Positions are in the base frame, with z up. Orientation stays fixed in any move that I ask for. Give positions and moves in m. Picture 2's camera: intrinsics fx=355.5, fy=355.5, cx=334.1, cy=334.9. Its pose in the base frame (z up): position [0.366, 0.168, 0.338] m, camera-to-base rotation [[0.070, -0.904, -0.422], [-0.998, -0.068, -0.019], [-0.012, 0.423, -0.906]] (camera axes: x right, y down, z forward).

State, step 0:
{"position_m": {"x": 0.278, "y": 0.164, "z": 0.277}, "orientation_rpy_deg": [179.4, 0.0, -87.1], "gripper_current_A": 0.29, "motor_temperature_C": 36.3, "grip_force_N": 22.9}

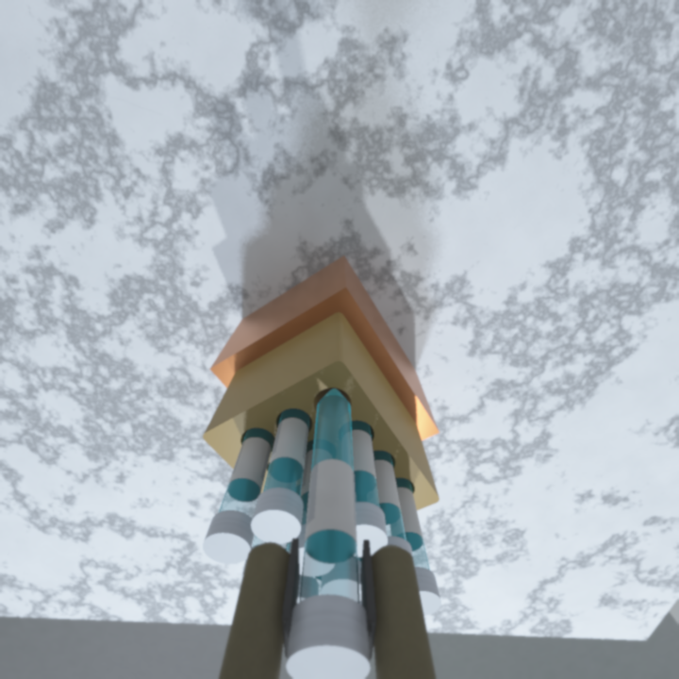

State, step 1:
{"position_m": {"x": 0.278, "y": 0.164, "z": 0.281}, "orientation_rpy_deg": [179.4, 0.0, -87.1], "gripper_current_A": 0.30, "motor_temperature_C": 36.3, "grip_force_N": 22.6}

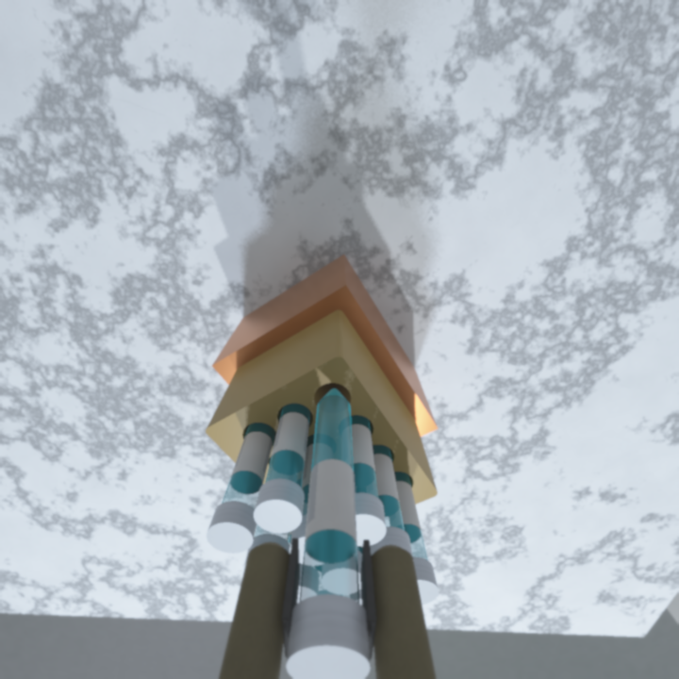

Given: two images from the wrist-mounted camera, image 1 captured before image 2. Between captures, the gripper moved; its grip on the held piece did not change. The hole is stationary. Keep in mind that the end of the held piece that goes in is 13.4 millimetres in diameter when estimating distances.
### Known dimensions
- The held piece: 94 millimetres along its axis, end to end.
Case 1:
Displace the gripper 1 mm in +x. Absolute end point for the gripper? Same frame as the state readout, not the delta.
{"x": 0.279, "y": 0.164, "z": 0.281}

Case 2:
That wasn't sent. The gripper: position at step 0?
{"x": 0.278, "y": 0.164, "z": 0.277}
